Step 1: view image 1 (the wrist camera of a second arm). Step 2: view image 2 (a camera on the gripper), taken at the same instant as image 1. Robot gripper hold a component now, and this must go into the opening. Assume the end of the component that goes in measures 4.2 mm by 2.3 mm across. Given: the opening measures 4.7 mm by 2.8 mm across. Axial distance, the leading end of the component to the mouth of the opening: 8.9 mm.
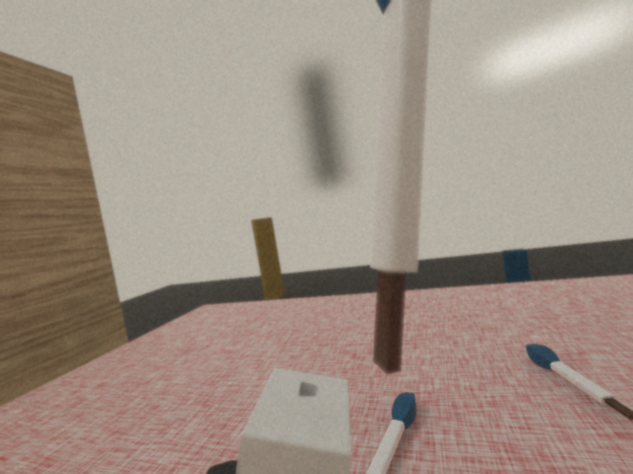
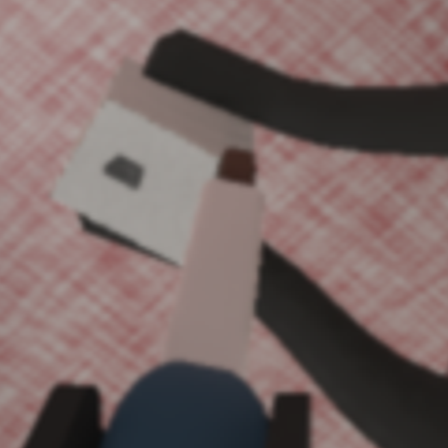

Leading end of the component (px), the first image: [387, 367]
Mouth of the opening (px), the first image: [308, 389]
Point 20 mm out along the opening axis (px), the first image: [324, 262]
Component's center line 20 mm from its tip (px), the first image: [395, 208]
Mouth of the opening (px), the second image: [125, 171]
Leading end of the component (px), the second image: [239, 158]
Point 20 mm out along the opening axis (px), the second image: [104, 237]
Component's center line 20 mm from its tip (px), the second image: [225, 238]
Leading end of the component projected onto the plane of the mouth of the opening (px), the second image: [239, 134]
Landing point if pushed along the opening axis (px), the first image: [378, 436]
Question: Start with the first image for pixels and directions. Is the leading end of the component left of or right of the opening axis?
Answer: Right
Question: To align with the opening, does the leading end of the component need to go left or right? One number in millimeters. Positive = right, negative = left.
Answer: -10.4
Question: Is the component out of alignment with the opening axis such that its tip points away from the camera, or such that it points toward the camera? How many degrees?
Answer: Toward, 1°
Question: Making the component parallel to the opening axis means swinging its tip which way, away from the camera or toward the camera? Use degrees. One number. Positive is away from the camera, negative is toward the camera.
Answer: 1
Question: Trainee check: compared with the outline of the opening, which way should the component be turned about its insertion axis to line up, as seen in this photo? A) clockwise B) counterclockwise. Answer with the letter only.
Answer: A
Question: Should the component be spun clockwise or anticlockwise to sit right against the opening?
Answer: clockwise
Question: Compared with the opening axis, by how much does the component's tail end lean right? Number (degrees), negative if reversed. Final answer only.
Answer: -4
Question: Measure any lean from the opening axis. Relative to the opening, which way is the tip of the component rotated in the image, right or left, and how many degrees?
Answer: Right, 4 degrees
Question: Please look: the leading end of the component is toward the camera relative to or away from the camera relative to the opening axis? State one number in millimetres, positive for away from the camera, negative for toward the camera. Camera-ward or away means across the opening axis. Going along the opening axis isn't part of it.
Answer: -8.2
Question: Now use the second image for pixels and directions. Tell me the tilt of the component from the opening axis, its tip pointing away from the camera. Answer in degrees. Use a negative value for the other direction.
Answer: -4
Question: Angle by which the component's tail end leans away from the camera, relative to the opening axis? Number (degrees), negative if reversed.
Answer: 4
